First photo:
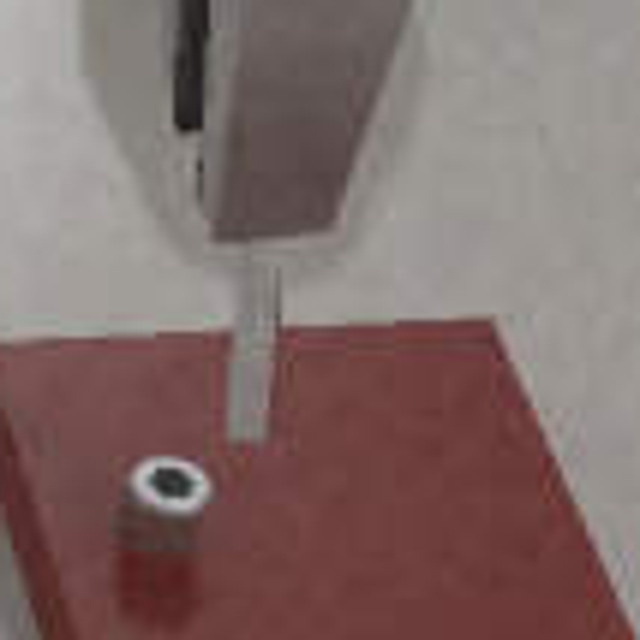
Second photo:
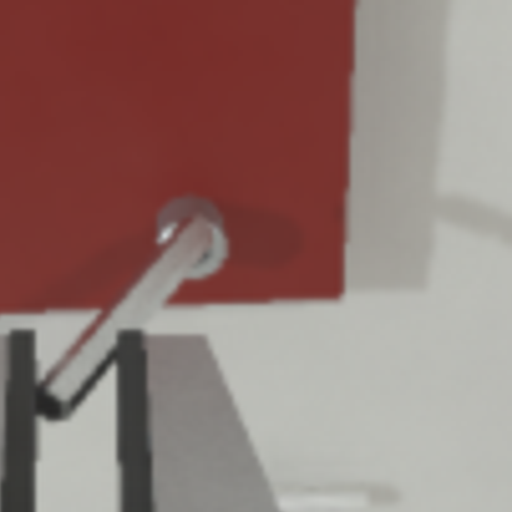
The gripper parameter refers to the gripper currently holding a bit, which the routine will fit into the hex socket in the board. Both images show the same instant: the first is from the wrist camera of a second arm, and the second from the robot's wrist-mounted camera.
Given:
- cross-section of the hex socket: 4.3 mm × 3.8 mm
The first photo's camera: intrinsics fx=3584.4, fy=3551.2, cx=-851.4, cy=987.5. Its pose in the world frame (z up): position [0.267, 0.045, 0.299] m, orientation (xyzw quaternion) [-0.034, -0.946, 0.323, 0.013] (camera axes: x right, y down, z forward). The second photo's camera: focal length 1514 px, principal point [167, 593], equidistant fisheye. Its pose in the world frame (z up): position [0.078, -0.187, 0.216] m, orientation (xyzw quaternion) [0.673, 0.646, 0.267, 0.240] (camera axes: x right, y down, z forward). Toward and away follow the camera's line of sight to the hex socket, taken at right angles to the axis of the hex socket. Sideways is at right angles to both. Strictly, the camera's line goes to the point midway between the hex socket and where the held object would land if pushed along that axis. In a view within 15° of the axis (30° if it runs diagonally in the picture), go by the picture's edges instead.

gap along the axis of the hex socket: 5.5 mm
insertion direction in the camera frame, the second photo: [-0.05, -0.67, 0.74]

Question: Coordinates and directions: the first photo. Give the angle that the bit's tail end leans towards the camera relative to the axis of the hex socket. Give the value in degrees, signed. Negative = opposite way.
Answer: -23.9

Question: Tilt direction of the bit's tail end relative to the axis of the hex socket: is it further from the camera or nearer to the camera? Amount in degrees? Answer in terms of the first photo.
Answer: further, 23.9 deg

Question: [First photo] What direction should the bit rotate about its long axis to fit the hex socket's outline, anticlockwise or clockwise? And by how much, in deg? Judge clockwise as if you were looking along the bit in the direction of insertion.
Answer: Hard to tell from this view: probably between 5.0 deg clockwise and 28.0 deg anticlockwise. A closer look or another angle would help.
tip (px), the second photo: [198, 229]
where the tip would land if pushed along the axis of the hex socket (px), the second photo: [195, 205]

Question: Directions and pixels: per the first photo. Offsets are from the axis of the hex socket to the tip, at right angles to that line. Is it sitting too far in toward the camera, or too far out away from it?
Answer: Too far out away from it

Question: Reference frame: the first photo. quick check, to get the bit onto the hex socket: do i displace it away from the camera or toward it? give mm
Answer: toward the camera, 2.1 mm
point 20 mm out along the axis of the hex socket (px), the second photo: [205, 350]
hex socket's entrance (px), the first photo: [171, 483]
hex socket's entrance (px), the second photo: [192, 250]
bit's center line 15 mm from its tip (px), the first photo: [261, 272]
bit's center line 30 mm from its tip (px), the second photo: [65, 387]
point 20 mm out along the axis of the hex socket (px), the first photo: [225, 314]
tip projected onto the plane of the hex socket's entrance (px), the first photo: [233, 482]
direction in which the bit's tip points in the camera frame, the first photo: [0.06, 0.90, 0.43]

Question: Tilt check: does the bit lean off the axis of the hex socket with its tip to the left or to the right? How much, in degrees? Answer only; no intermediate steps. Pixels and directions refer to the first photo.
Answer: right, 12.9 deg
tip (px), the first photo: [248, 438]

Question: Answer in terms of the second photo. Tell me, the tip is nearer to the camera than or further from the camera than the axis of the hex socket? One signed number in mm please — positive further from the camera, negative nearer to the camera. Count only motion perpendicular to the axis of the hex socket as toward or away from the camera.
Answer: -5.4
